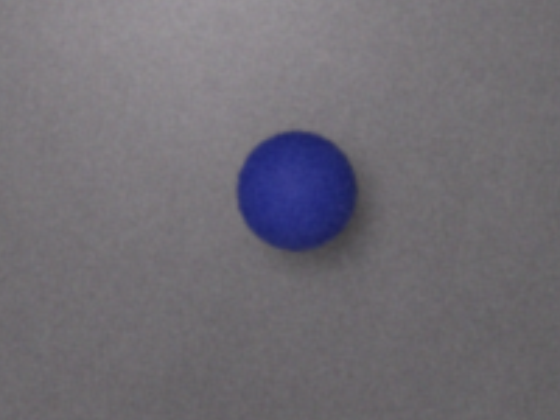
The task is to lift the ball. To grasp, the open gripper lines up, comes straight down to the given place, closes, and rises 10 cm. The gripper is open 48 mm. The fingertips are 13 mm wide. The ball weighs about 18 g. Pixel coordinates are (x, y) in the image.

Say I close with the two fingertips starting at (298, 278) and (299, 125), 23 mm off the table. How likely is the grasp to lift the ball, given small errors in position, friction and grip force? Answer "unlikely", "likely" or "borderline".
likely
